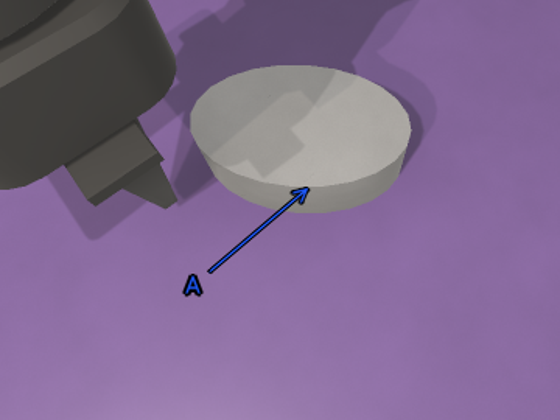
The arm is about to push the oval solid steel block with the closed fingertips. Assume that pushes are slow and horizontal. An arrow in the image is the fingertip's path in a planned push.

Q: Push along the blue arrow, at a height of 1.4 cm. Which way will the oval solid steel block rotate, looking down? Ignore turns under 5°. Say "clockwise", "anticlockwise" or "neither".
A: anticlockwise
